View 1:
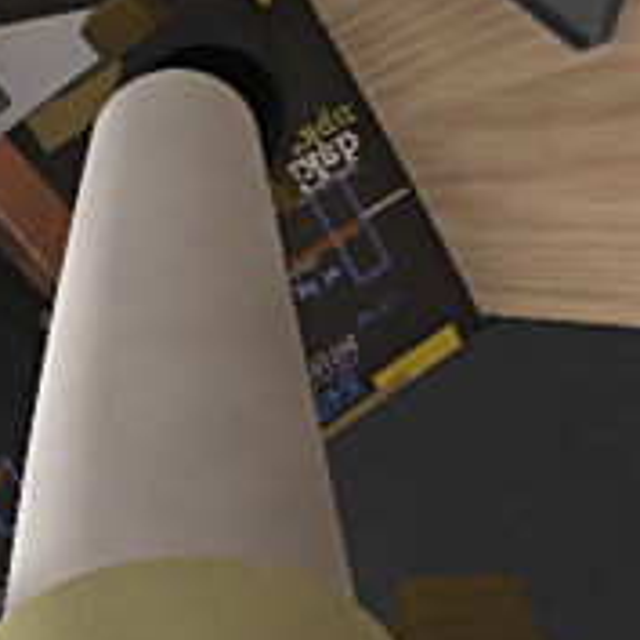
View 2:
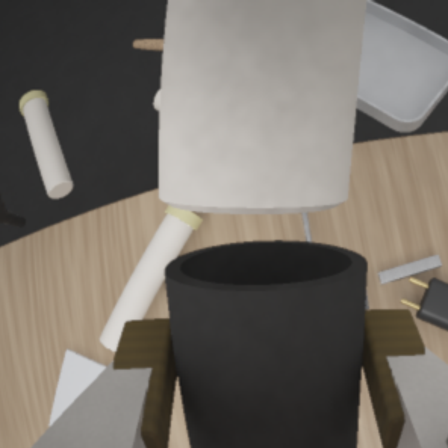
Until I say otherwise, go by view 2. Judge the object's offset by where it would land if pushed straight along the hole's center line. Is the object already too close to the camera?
Yes
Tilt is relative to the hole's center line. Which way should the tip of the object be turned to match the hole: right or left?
Right
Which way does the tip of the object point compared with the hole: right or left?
Left
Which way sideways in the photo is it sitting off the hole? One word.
left
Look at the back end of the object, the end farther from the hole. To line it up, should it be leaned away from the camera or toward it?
Away
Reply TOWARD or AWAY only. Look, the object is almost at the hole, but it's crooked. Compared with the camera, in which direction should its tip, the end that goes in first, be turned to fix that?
TOWARD
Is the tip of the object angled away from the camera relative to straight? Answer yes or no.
yes
